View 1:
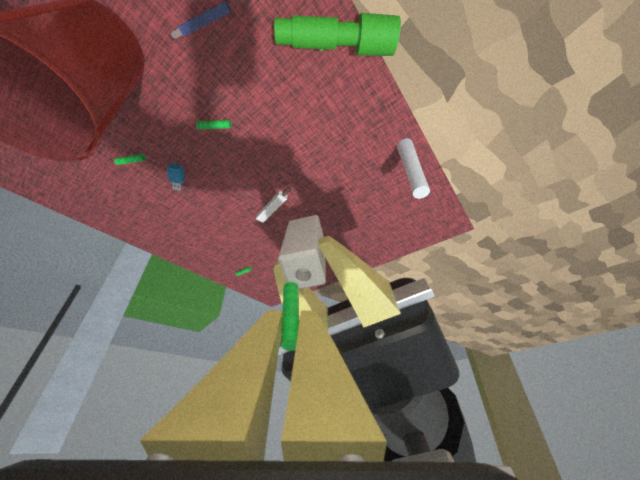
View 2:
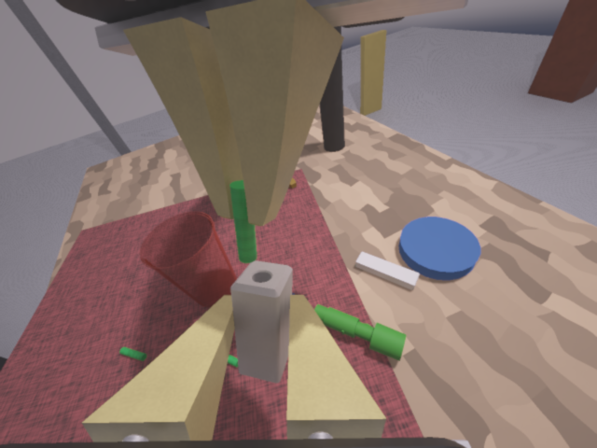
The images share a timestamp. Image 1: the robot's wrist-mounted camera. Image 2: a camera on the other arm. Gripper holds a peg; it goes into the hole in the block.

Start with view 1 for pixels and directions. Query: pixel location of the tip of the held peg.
(290, 287)
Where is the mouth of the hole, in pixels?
(303, 275)
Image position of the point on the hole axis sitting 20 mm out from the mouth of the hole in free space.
(299, 304)
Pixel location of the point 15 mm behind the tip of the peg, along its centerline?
(290, 314)
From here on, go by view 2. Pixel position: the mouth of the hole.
(261, 276)
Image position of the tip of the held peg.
(247, 257)
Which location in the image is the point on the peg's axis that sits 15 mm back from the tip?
(244, 222)
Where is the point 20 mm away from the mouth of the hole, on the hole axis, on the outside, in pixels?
(259, 226)
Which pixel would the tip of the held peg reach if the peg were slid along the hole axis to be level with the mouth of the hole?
(248, 273)
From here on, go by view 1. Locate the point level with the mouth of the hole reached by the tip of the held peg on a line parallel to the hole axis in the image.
(292, 277)
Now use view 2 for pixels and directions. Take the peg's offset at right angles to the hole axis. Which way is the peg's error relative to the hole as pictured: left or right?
Left
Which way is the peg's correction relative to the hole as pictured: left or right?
Right
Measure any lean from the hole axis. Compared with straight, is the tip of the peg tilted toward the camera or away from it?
The tip is tilted 10° away from the camera.
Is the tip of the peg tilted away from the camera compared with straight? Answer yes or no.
yes
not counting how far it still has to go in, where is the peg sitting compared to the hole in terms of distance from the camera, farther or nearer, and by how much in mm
farther, 2.1 mm
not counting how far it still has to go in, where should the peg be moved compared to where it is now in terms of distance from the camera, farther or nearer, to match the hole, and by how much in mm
nearer, 2.1 mm
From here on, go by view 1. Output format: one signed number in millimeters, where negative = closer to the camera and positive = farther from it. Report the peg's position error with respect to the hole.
2.0
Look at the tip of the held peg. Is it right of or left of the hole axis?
Left
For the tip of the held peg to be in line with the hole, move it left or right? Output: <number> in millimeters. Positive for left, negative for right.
-4.7
